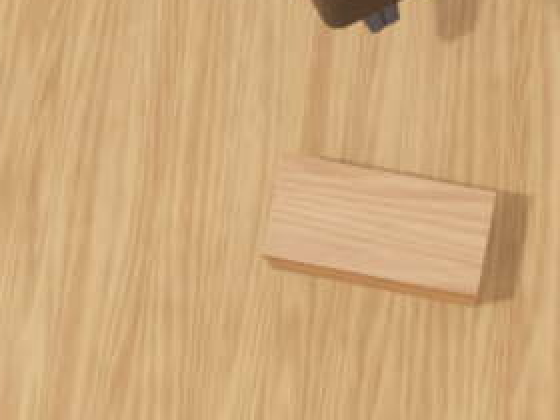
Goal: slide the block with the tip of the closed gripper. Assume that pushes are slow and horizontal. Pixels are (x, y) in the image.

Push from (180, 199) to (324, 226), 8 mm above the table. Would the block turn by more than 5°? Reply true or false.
false
